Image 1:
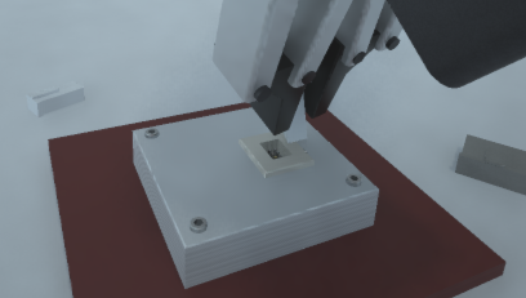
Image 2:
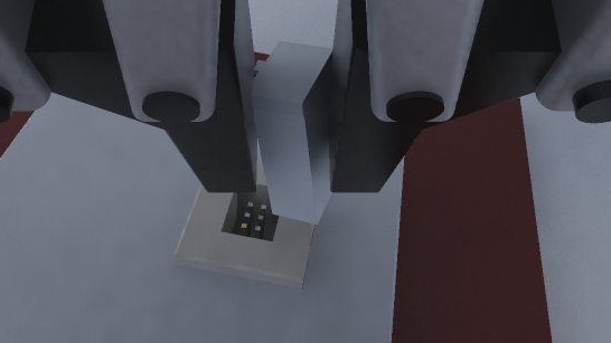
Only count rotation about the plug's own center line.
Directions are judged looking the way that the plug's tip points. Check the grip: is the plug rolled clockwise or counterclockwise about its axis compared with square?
Clockwise
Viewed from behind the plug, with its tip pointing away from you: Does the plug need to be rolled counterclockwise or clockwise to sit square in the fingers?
Counterclockwise
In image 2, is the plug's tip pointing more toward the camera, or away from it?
Away
